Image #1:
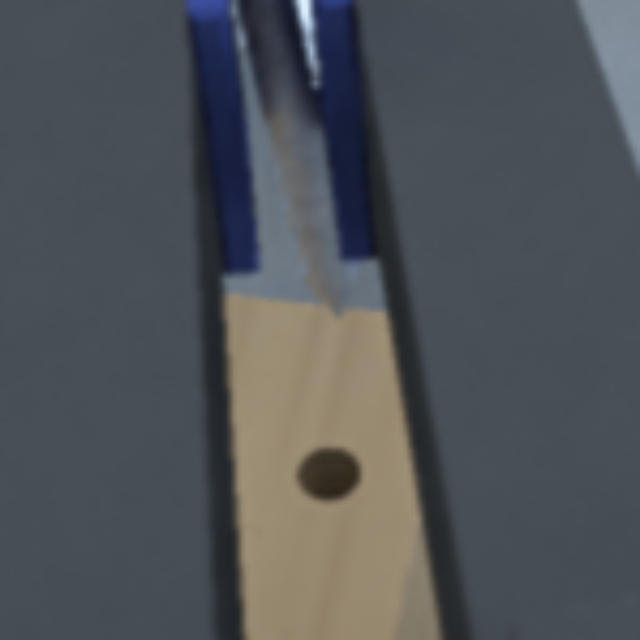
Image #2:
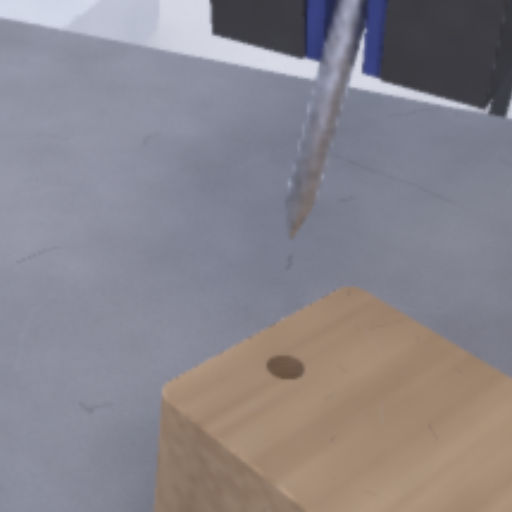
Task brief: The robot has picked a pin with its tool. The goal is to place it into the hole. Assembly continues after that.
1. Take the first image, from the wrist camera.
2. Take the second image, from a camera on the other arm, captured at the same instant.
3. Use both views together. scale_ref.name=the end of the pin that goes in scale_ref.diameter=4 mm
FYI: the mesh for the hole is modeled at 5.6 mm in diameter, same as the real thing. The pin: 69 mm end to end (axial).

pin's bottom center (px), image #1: [339, 315]
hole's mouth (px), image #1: [329, 473]
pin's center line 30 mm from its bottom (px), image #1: [283, 74]
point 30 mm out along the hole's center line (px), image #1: [306, 262]
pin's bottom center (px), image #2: [290, 237]
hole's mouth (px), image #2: [285, 367]
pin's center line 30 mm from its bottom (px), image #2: [348, 19]
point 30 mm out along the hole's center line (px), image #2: [316, 188]
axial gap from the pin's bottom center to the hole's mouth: 22.0 mm
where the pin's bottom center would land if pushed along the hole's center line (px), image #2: [270, 364]
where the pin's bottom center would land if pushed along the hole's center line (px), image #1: [353, 464]
